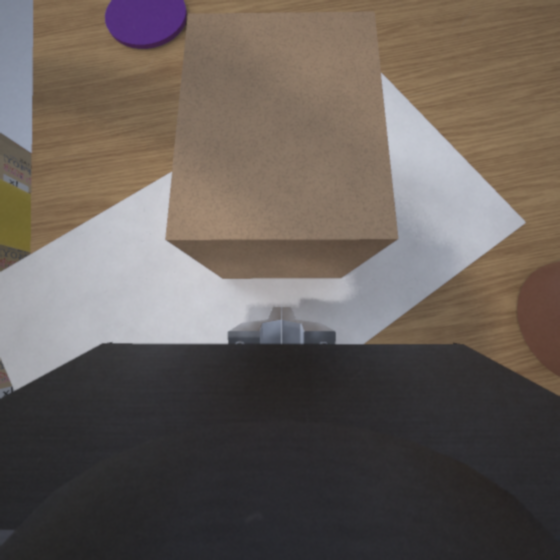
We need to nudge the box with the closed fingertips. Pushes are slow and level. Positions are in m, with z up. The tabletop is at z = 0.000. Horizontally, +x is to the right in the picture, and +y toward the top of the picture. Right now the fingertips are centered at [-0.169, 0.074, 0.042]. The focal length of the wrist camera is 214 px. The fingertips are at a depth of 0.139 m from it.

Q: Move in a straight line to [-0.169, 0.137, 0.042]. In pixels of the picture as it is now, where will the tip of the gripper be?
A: [281, 232]

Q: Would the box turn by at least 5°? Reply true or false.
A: false

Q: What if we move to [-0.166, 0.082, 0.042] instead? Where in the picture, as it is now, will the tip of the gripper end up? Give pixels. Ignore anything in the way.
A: [285, 312]

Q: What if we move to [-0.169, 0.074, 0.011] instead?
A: [281, 323]
